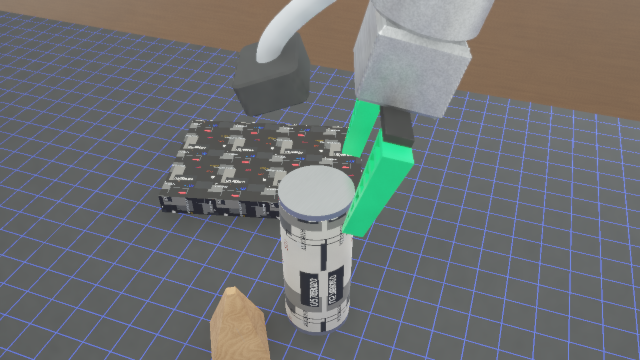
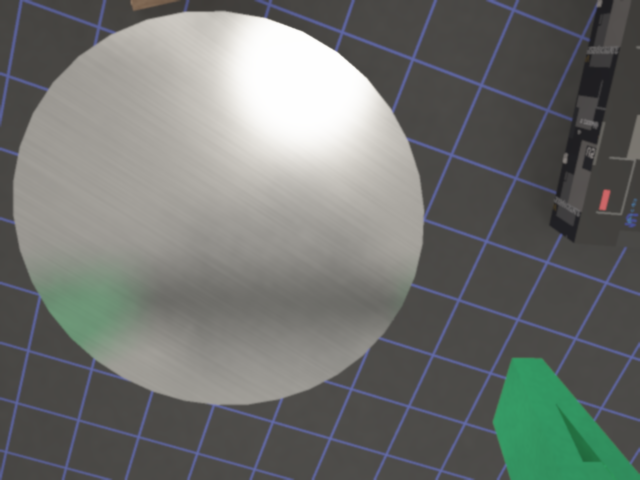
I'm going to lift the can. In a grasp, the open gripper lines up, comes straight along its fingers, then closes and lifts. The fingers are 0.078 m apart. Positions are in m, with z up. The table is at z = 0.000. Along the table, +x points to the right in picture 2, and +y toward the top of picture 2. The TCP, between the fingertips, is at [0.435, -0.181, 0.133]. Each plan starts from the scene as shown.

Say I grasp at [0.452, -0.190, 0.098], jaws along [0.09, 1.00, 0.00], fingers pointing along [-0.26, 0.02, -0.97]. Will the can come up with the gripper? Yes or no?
No

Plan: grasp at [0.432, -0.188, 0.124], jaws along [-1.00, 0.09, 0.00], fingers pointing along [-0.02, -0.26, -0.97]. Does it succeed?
No.

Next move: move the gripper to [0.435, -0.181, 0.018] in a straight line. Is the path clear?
No.

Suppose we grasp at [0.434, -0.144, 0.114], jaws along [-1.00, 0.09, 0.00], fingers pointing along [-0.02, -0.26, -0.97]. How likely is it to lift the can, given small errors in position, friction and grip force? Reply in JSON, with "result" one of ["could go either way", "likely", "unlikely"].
{"result": "likely"}

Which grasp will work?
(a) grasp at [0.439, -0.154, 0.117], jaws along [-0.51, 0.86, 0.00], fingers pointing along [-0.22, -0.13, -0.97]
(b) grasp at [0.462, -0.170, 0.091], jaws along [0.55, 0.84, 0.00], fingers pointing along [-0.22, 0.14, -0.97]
(a)

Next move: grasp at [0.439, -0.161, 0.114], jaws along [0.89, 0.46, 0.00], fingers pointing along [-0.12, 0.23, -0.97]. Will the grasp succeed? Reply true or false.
true

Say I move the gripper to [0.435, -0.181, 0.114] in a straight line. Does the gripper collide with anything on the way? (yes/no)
no

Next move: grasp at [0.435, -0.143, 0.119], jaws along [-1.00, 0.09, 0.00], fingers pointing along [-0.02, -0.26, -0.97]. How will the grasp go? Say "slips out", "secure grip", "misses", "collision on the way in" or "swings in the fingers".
secure grip

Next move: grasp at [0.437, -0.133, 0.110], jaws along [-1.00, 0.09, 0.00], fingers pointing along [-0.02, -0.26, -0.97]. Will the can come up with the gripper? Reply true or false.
false

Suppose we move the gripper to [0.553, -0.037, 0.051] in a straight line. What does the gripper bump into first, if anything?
The can

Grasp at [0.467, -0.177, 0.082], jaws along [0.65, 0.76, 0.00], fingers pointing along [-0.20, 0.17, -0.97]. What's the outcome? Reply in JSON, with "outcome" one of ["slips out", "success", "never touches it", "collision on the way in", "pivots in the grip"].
{"outcome": "never touches it"}

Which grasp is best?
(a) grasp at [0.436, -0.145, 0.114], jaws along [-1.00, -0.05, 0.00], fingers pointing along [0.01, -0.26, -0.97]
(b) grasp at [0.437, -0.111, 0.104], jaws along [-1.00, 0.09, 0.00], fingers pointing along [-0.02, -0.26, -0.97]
(a)

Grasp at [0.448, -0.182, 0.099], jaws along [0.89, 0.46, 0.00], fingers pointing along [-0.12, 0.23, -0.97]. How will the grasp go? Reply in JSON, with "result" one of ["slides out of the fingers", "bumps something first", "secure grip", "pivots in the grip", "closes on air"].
{"result": "slides out of the fingers"}

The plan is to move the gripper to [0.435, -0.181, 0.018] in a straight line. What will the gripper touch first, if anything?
The can
